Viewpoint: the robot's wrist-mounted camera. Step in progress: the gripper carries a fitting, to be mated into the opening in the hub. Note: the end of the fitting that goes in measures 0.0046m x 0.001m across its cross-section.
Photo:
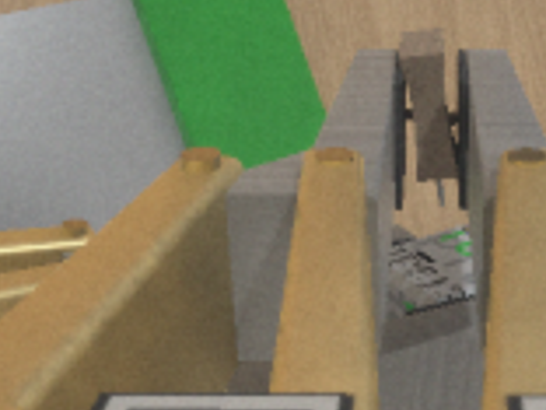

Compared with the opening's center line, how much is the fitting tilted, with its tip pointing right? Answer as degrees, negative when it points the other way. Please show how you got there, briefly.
Tip at (441, 199)
20 mm back along its center line: (428, 97)
If it were straight, that would be at (443, 92)
The difference has a component of 14.8 px left
At about 5.89 px/mm, that's 14.8 / 5.89 = 2.5 mm
Its tail end leans asin(2.5 / 20) = 7° that way, so its tip points right
Final answer: 7
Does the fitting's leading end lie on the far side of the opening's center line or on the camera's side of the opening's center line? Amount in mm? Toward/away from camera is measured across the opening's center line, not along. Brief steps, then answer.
Tip at (441, 199), opening at (424, 256)
Gap along the axis ≈ 11.3 mm
Pushed straight in, it lands at (441, 256)
Its miss has a component of 0.4 px away from the camera
Scale that way ≈ 2.65 px/mm
Offset = 0.4 / 2.65 = 0.2 mm
Final answer: Far side, 0.2 mm
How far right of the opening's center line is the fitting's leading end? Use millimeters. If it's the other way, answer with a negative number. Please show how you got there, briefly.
Tip at (441, 199), opening at (424, 256)
Gap along the axis ≈ 11.3 mm
Pushed straight in, it lands at (441, 256)
Its miss has a component of 16.1 px right
Scale that way ≈ 5.49 px/mm
Offset = 16.1 / 5.49 = 2.9 mm
Final answer: 2.9
